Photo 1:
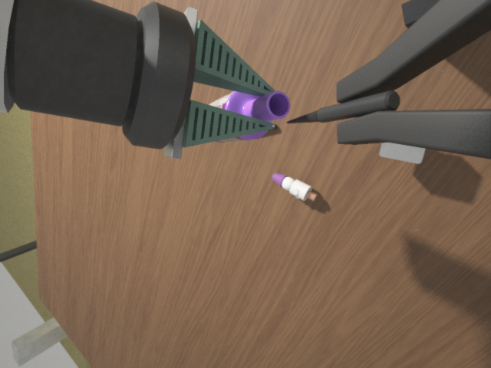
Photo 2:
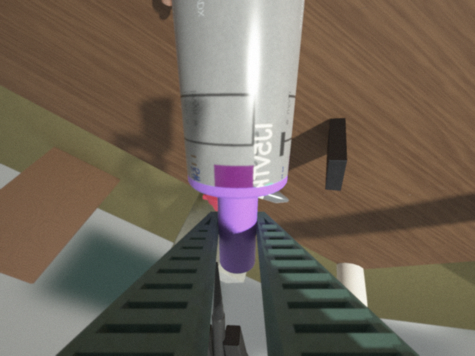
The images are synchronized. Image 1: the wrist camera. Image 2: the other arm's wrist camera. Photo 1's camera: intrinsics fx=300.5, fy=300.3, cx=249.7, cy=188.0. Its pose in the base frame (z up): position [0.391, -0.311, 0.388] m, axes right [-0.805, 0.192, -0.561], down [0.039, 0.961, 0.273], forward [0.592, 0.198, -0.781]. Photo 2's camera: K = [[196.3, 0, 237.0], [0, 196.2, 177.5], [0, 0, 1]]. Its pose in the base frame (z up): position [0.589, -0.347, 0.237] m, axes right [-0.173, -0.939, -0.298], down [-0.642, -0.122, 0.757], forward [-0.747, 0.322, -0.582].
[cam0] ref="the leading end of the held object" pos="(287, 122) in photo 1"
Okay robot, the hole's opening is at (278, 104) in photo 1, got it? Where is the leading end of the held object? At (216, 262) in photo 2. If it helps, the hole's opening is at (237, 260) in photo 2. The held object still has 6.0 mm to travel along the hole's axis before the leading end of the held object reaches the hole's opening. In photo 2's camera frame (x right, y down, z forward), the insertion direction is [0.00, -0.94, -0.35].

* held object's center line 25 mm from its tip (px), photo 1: (308, 118)
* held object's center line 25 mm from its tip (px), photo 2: (217, 298)
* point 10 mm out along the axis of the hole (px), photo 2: (237, 275)
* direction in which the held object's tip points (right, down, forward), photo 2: [0.01, -0.95, -0.31]
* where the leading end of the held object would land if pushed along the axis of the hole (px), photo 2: (216, 253)
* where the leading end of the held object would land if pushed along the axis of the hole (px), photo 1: (282, 123)
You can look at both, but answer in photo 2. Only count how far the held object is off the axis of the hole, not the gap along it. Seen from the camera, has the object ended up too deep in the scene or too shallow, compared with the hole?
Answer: Too deep
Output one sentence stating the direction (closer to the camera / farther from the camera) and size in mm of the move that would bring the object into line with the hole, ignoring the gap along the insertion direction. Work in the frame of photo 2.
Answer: Move it 5.2 mm closer to the camera.
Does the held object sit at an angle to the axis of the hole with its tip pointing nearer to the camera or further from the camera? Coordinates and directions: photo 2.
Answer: further
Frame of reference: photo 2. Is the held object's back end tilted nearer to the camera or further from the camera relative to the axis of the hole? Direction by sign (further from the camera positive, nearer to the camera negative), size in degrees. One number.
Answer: -3
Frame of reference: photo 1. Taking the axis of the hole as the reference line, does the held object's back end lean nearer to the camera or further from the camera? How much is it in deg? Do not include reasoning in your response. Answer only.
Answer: nearer, 3°
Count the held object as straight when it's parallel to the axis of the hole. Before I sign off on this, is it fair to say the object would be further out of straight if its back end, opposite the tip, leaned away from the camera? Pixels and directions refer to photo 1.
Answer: No
